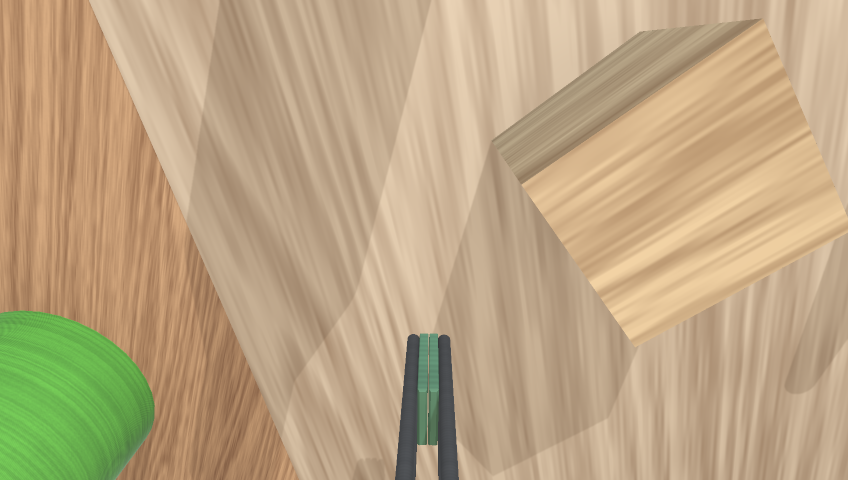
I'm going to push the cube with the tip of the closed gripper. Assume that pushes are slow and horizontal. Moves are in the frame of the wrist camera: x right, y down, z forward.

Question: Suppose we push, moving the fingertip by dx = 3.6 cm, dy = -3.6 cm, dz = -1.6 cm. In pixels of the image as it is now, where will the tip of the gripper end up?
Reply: (584, 221)

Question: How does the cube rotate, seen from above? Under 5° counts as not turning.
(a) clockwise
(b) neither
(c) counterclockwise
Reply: a

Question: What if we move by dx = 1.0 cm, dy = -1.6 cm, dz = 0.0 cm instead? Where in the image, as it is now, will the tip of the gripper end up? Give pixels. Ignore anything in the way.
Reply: (464, 298)

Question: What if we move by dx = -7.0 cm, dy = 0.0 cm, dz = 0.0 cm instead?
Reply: (169, 358)

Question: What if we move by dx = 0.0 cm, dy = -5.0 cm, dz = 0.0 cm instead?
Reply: (430, 171)

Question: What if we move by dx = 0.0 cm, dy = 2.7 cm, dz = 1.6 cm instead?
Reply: (428, 433)

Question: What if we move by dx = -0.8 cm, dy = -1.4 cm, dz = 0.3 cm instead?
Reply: (400, 303)

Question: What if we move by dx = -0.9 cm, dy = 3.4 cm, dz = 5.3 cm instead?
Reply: (404, 408)
